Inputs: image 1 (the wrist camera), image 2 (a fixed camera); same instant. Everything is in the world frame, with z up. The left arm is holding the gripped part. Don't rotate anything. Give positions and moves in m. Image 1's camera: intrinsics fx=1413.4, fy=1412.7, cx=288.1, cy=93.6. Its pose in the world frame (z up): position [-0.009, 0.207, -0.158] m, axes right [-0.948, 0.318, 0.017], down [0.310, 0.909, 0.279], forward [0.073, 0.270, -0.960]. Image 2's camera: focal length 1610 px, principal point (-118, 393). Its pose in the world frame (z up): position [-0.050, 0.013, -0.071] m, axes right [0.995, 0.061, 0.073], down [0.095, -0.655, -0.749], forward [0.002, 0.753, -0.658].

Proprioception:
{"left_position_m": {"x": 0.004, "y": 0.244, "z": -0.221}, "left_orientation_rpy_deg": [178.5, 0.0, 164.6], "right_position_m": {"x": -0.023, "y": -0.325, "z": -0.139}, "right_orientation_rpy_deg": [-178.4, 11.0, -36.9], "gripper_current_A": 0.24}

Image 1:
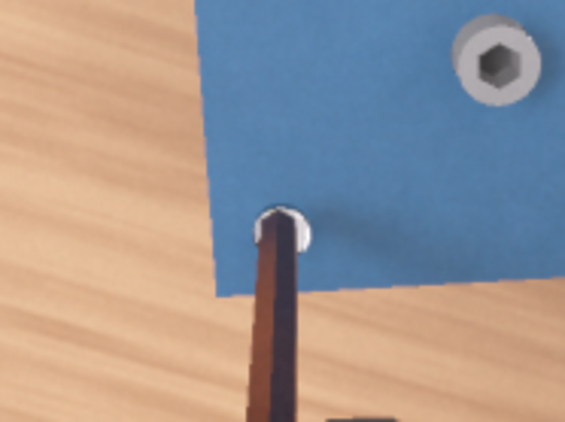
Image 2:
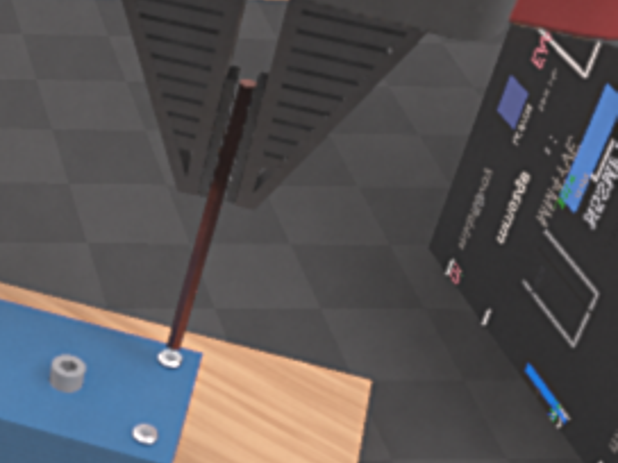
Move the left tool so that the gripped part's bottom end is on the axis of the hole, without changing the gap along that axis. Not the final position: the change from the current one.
{"x": -0.019, "y": -0.006, "z": 0.000}
